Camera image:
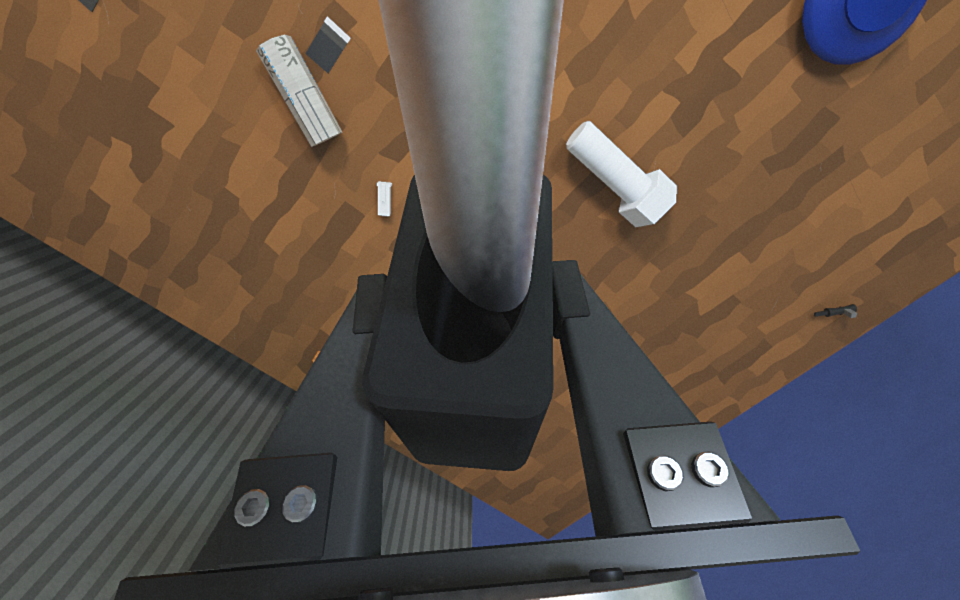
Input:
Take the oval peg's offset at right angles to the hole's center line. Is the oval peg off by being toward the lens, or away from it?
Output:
Away from the lens, 2.9 mm.

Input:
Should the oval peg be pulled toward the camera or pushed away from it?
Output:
pulled

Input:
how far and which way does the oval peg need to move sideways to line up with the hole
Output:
0.7 mm left

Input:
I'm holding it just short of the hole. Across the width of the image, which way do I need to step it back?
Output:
To the left.

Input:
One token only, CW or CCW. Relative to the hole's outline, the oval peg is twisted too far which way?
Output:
CCW

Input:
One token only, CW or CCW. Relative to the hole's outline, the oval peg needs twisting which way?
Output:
CW

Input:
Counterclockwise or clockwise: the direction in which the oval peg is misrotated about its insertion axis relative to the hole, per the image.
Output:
counterclockwise
